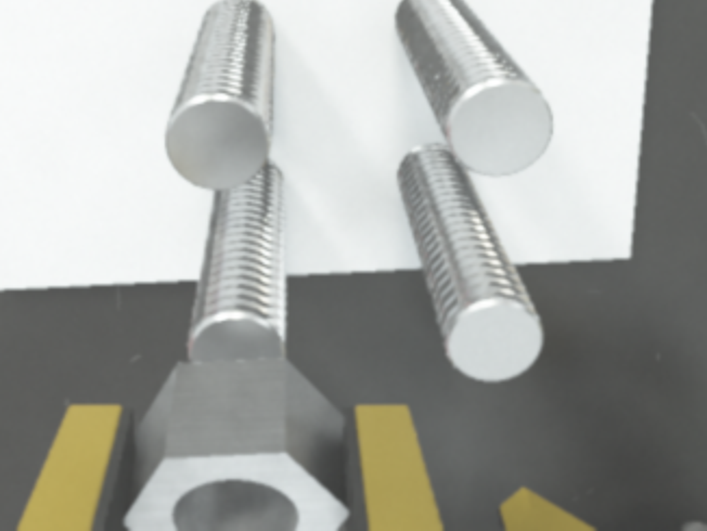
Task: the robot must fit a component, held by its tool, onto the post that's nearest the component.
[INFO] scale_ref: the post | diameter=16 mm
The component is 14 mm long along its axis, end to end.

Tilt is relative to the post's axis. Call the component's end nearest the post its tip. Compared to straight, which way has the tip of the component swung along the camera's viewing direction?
Toward the camera
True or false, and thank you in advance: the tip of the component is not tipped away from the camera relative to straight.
True
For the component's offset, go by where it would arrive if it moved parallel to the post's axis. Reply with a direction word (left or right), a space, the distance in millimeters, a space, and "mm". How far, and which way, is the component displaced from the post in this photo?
right 1 mm
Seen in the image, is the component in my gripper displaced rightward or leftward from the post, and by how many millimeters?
Rightward, 1 mm
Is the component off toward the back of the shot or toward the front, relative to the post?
Toward the back
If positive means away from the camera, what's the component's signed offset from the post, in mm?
+1 mm
